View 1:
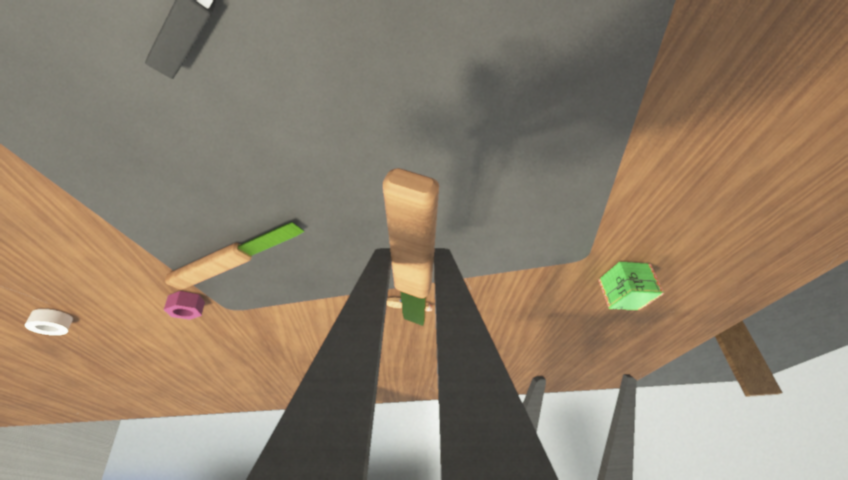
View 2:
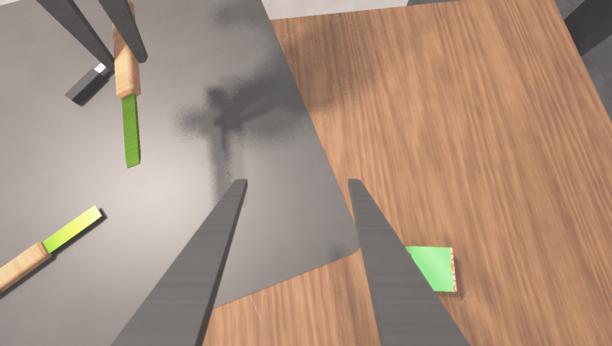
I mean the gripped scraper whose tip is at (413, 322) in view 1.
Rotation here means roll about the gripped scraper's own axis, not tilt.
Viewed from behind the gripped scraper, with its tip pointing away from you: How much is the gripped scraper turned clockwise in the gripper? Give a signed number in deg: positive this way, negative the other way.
20.4
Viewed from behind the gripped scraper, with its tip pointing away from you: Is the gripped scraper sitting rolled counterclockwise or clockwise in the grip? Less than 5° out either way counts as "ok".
Clockwise
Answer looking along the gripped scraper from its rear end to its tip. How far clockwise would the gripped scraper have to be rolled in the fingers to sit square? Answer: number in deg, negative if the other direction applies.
-20.4
